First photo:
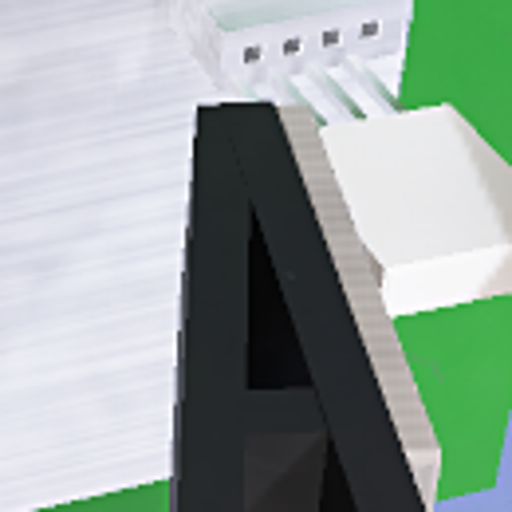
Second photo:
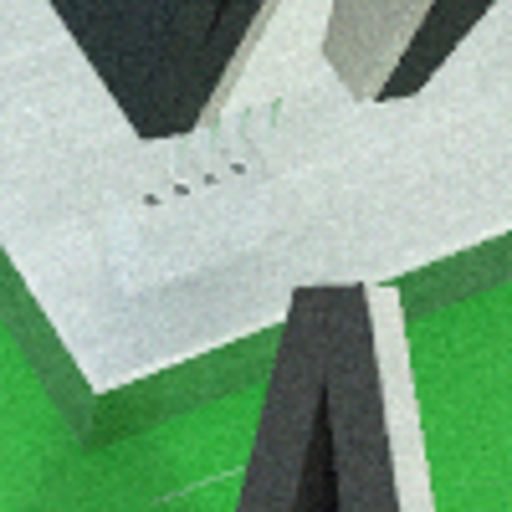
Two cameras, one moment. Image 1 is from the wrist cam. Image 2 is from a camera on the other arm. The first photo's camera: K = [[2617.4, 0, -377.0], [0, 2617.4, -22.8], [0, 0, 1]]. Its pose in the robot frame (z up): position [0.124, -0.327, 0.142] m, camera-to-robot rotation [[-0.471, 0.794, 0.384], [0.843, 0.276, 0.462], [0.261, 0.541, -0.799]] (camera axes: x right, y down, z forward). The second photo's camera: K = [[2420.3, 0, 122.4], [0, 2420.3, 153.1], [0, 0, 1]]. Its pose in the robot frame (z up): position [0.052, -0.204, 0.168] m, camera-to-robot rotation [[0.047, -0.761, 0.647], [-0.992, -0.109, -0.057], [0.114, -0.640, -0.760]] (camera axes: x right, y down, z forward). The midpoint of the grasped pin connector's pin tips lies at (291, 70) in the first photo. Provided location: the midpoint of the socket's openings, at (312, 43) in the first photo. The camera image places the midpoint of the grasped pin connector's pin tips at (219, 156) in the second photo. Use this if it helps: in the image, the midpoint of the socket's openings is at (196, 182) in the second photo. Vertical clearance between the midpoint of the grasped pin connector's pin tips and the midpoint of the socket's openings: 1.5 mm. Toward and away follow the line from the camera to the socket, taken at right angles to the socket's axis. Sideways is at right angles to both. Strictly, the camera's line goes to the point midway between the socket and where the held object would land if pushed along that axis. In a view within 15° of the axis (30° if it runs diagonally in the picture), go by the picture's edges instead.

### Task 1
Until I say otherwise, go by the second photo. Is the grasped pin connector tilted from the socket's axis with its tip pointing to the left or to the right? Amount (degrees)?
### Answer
0.7° right
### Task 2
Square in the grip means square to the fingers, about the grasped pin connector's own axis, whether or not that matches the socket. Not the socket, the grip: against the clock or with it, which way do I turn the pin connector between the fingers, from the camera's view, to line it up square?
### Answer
against
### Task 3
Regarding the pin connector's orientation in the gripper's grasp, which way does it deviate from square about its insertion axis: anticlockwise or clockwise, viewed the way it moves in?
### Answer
Clockwise
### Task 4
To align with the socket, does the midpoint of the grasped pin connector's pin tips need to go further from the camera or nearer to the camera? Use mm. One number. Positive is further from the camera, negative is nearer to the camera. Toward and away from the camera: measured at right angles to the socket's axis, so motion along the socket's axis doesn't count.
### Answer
-1.7
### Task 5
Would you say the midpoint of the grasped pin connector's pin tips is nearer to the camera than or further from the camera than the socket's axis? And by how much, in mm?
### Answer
1.7 mm further
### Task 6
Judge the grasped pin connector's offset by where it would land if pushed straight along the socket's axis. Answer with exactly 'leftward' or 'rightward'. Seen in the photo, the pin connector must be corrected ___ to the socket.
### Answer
leftward
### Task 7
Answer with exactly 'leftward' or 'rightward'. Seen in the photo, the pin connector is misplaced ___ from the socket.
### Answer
rightward
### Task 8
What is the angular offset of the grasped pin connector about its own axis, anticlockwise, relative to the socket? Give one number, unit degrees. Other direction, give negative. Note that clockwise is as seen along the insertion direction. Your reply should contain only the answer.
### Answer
-3.3
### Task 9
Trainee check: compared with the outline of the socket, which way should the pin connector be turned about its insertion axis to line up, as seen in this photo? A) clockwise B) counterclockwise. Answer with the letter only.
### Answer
B
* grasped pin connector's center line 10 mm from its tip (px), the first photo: (379, 169)
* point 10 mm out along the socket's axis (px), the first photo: (396, 142)
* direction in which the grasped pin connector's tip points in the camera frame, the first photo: [-0.29, -0.53, 0.80]
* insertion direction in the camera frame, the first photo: [-0.26, -0.54, 0.80]
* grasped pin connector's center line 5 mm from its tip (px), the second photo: (228, 114)
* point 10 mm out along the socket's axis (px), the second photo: (215, 94)
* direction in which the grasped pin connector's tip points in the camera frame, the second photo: [-0.10, 0.62, 0.78]
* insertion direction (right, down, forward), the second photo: [-0.11, 0.64, 0.76]
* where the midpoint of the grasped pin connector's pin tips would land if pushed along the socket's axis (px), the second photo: (216, 169)
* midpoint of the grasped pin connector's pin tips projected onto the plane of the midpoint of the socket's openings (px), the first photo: (280, 56)
